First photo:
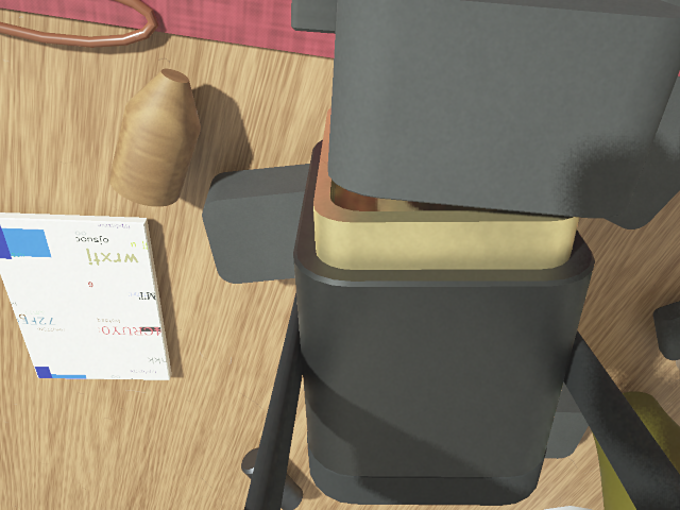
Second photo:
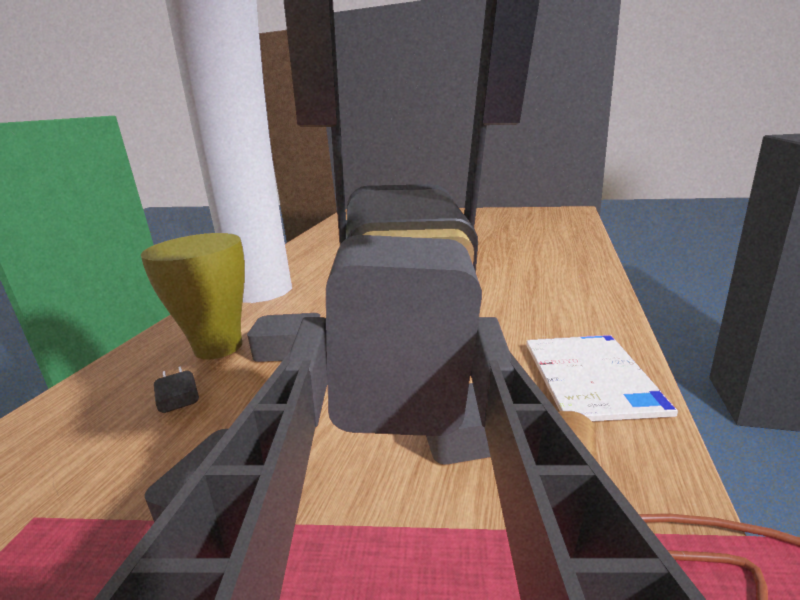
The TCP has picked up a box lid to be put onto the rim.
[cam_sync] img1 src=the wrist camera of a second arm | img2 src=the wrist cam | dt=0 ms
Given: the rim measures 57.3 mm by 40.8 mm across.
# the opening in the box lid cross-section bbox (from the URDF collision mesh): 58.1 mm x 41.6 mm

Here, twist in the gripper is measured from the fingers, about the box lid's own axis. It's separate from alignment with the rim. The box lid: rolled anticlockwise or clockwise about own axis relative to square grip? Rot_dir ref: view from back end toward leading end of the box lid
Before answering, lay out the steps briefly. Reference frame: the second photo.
Across its leading end, its midline runs from (337, 315) to (462, 320)
Square in the fingers, that would run from (337, 318) to (462, 318)
So it's rolled about 3° clockwise
=> Clockwise
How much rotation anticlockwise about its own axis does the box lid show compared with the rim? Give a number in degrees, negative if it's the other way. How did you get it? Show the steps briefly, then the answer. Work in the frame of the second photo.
Across its leading end, its midline runs from (337, 315) to (462, 320)
Matched to the rim, that would run from (337, 318) to (462, 318)
So it's rolled about 3° clockwise
=> -3
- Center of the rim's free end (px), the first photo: (430, 148)
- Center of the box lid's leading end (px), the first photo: (460, 134)
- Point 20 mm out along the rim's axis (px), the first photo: (437, 35)
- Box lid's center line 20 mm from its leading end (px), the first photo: (482, 19)
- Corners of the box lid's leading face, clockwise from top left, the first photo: (350, 80), (545, 98), (646, 224), (321, 193)
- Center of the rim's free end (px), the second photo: (414, 312)
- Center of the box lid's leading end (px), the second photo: (399, 318)
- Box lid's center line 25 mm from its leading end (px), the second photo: (399, 357)
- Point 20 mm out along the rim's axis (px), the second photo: (421, 341)
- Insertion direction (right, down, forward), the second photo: [-0.09, -0.45, 0.89]
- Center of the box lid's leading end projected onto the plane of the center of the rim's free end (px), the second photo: (399, 314)
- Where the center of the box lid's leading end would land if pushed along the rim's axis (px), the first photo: (459, 146)
